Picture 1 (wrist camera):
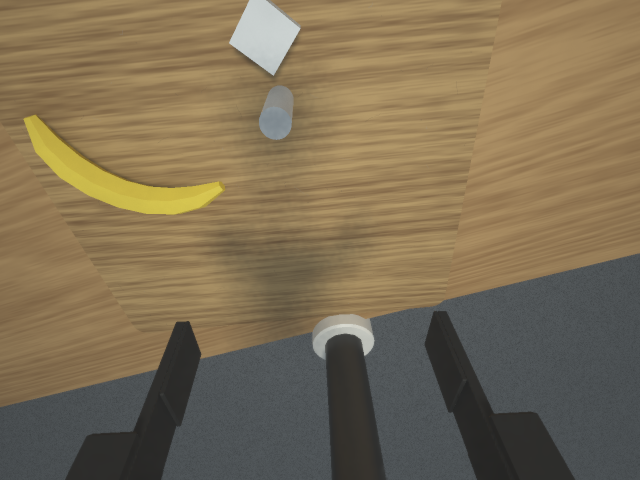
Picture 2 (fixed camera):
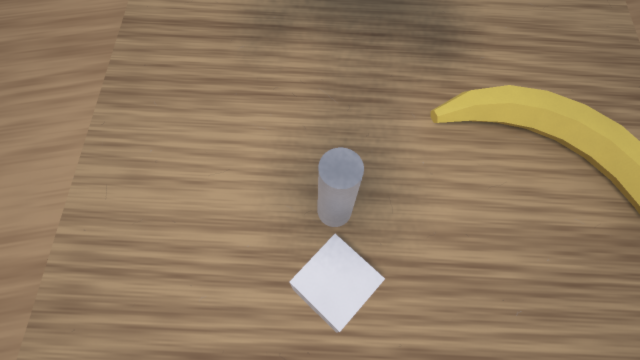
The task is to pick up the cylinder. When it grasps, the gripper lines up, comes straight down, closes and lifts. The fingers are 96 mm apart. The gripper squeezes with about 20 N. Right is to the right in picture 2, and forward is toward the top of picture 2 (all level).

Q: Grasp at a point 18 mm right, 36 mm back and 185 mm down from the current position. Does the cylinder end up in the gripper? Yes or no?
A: Yes
